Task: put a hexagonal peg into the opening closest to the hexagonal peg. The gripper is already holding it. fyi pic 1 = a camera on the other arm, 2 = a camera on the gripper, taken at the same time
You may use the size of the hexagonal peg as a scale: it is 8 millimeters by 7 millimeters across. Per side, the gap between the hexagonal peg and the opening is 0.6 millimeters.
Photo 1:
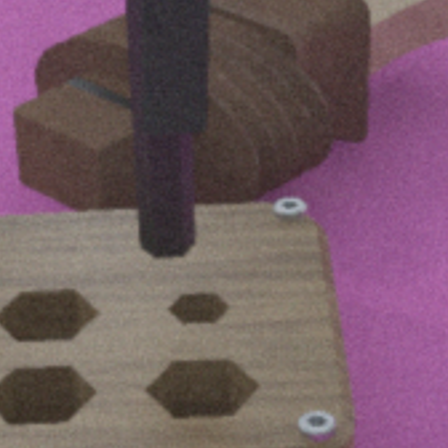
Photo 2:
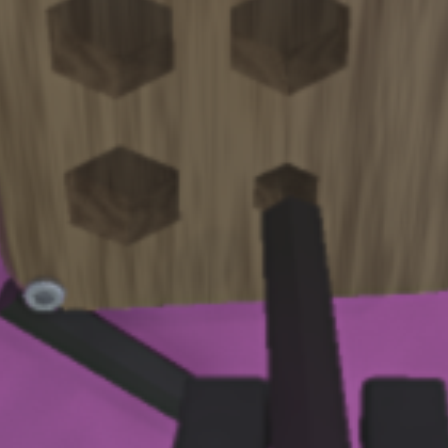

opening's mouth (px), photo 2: (285, 191)
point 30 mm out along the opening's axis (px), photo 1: (191, 122)
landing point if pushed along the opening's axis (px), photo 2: (285, 166)
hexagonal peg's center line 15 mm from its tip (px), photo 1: (163, 152)
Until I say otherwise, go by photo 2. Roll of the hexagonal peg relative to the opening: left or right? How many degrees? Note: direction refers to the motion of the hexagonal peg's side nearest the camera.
left, 5 degrees
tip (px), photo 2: (291, 223)
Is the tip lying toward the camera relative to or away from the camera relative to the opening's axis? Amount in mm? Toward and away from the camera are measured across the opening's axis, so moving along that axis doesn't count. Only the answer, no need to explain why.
toward, 4.0 mm
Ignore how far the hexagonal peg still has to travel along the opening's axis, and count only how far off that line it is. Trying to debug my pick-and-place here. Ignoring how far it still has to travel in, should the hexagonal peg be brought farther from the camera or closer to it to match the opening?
Farther
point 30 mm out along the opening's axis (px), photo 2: (306, 375)
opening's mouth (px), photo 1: (198, 308)
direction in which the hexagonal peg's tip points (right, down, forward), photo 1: [0.08, 0.78, 0.62]
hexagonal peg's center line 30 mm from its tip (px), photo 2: (310, 439)
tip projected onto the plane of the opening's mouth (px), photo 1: (171, 310)
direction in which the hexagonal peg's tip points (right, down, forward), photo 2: [-0.11, -0.51, 0.85]
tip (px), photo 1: (167, 245)
